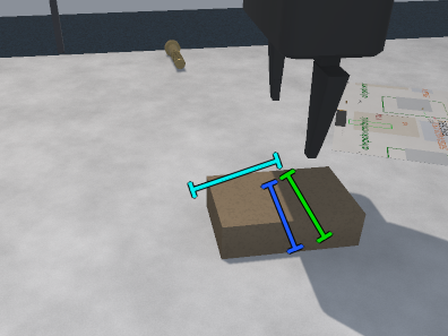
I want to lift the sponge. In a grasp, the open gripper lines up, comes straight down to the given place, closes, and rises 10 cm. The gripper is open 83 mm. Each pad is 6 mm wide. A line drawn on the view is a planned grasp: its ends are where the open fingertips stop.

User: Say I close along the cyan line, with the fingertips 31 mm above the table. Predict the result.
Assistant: The fingers miss it, and close on air.
